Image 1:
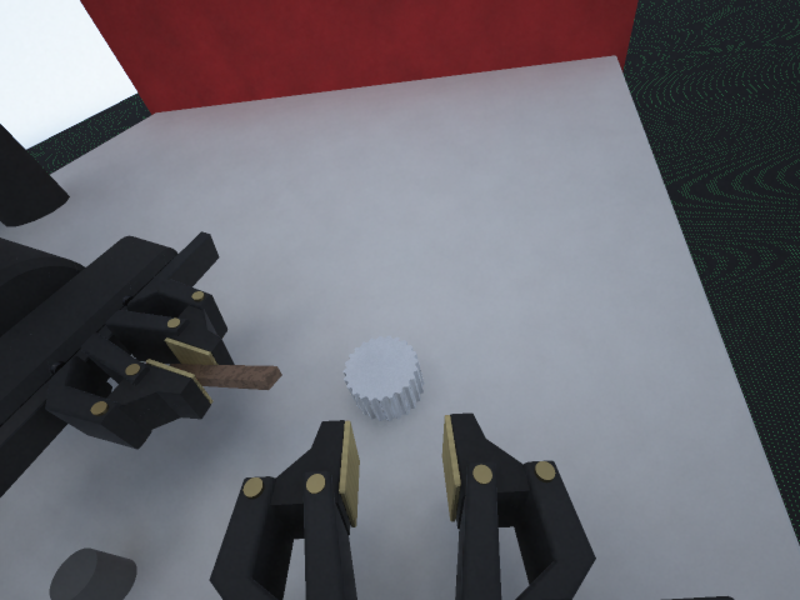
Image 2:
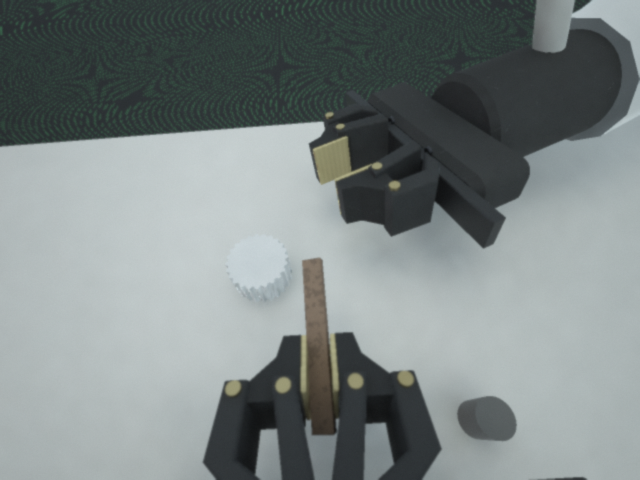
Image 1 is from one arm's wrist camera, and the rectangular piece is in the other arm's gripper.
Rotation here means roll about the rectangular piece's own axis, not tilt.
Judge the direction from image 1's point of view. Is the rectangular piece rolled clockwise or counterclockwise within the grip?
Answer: clockwise
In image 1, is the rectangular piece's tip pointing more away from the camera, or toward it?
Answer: toward
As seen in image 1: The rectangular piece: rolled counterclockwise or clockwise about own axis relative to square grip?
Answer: clockwise
